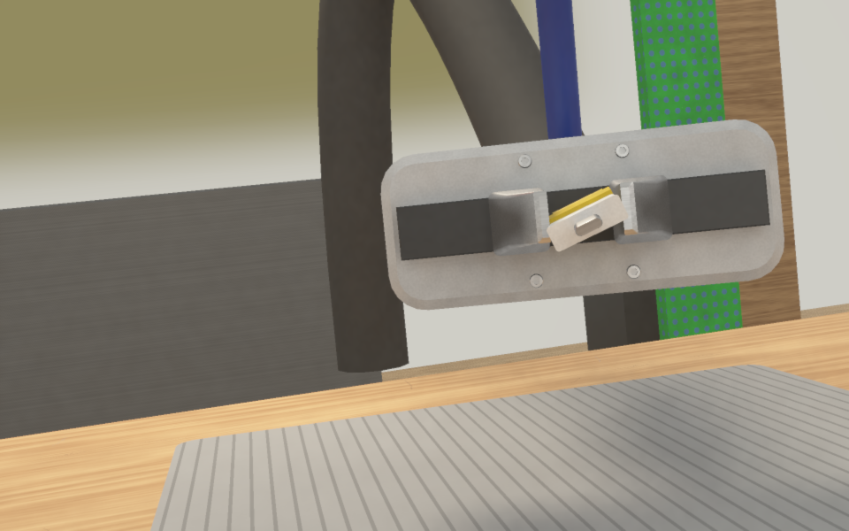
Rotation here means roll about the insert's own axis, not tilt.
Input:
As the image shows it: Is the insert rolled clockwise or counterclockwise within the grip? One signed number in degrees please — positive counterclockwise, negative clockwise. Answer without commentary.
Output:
21
